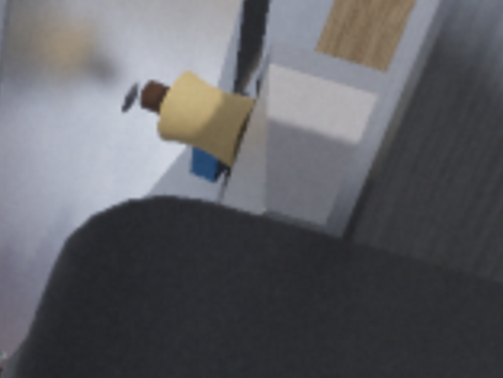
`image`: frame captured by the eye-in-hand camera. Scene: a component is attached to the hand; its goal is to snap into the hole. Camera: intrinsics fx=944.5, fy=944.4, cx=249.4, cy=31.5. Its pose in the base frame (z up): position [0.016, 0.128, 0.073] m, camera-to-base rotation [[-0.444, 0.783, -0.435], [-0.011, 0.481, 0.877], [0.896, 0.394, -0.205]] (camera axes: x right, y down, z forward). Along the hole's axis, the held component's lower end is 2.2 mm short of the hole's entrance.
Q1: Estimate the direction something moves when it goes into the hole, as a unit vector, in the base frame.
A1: [0.00, 0.00, -1.00]
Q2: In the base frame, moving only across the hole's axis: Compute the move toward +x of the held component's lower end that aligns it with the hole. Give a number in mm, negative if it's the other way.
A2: 1
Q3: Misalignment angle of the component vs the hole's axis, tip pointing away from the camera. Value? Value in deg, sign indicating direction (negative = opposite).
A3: 9
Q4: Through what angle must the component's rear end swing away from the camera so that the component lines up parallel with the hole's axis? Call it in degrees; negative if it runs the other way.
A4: 9
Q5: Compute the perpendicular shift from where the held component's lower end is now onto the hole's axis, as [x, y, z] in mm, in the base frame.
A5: [1.0, 1.6, 0.0]
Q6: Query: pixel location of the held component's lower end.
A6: (146, 93)
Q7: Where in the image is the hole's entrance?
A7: (131, 97)
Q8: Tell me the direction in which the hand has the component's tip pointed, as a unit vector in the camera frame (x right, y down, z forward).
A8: [-0.88, -0.32, 0.34]
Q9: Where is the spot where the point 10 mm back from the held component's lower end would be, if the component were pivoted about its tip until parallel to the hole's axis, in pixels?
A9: (208, 122)
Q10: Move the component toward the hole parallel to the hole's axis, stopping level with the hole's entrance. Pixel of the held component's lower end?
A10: (133, 87)
